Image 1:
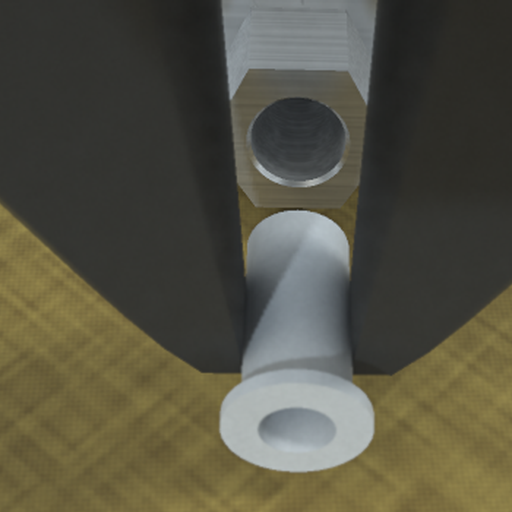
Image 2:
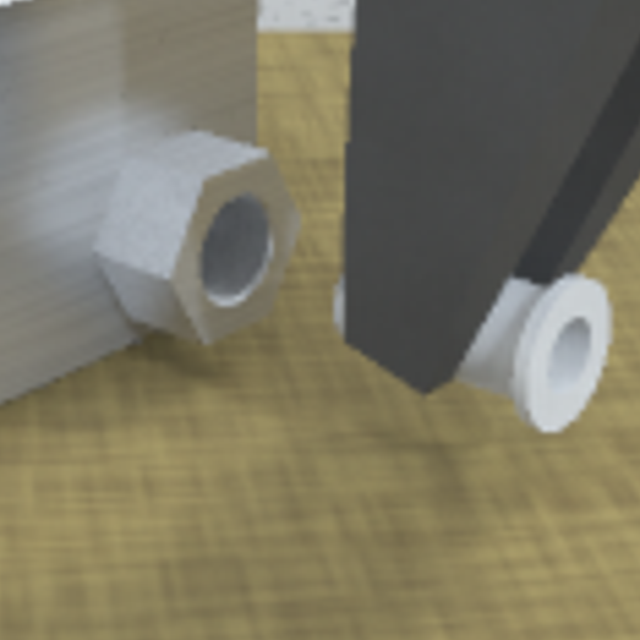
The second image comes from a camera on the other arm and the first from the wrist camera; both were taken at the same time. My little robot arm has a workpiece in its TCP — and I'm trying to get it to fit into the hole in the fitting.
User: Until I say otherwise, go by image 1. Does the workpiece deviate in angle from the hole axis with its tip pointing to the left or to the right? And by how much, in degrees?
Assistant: 0.0 deg
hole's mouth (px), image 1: (298, 144)
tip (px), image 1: (298, 251)
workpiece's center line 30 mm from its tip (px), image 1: (297, 428)
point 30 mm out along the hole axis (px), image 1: (297, 295)
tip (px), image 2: (367, 291)
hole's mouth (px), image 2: (238, 249)
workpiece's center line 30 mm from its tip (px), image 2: (566, 355)
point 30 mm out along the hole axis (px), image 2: (419, 308)
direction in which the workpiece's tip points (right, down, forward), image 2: [-0.85, -0.17, 0.50]
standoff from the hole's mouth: 22 mm
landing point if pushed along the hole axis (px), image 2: (238, 249)
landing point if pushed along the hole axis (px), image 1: (298, 144)
